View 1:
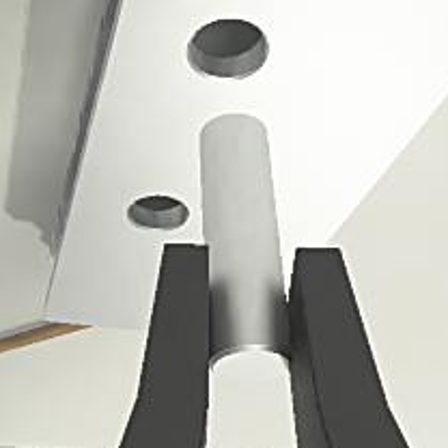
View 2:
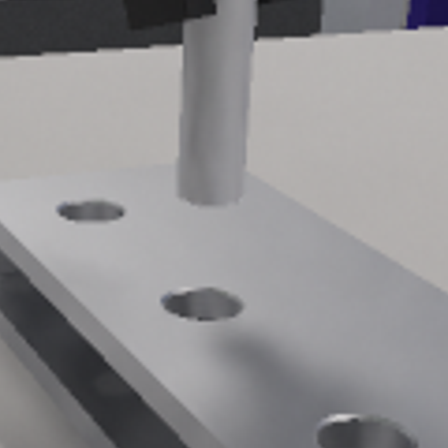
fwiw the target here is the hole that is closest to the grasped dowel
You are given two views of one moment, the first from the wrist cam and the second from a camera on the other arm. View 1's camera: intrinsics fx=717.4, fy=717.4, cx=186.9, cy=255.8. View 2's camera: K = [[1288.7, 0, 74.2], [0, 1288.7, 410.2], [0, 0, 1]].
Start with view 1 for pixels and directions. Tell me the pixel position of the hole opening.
x=227, y=51
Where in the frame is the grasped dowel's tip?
x=233, y=134
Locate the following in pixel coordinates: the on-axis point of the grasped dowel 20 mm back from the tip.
x=239, y=218
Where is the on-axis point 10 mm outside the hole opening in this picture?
x=230, y=86
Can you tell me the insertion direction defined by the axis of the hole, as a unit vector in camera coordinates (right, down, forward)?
[-0.02, -0.85, 0.53]
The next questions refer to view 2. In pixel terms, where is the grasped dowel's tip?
x=209, y=198
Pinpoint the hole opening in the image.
x=202, y=303
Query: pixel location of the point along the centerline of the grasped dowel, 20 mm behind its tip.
x=215, y=97
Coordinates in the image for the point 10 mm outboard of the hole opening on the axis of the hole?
x=205, y=257
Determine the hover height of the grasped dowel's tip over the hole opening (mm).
23
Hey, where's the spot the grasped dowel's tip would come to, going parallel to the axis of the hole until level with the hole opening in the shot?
x=202, y=303
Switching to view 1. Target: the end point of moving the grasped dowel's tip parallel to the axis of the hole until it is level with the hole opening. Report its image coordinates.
x=226, y=51
